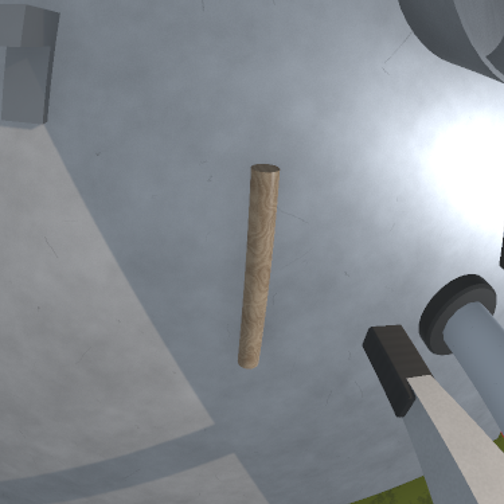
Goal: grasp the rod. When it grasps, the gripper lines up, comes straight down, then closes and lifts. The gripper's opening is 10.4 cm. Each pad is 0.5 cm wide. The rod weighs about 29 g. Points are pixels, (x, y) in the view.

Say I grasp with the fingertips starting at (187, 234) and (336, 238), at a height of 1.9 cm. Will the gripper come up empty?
Yes.
